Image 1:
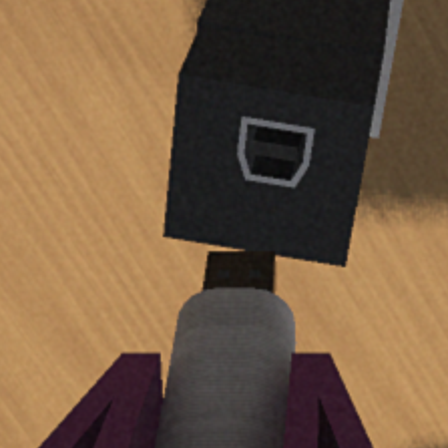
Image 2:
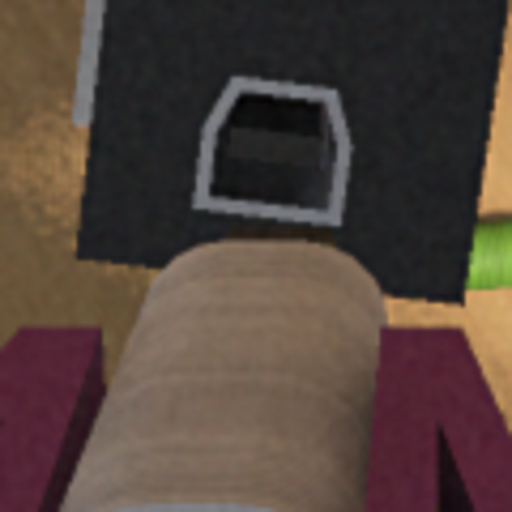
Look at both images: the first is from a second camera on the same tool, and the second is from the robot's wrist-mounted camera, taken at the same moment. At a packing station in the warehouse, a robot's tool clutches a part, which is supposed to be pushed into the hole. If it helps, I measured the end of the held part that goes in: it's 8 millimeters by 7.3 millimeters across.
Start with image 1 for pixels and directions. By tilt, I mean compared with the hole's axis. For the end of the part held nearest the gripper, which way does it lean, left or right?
right
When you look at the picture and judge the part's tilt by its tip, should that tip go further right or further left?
The tip should go further right.
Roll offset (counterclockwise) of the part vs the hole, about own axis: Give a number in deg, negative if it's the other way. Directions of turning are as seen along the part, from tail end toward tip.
8.4
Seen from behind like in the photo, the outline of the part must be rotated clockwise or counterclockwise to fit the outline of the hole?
clockwise
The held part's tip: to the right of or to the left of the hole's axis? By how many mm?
Right, 0.1 mm
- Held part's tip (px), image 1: (242, 276)
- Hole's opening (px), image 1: (274, 153)
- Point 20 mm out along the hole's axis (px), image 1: (257, 218)
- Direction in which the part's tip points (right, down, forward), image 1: [0.00, -0.54, 0.84]
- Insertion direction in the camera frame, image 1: [0.07, -0.53, 0.85]
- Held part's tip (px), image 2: (280, 288)
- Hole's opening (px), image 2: (275, 150)
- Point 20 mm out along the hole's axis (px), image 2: (278, 223)
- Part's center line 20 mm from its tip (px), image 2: (256, 390)
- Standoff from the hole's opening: 34.9 mm
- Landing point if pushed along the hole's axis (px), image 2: (274, 150)
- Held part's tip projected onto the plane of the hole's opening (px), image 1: (274, 153)
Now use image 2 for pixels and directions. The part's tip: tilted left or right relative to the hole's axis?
Right
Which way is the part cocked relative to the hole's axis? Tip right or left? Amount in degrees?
Right, 4.2°
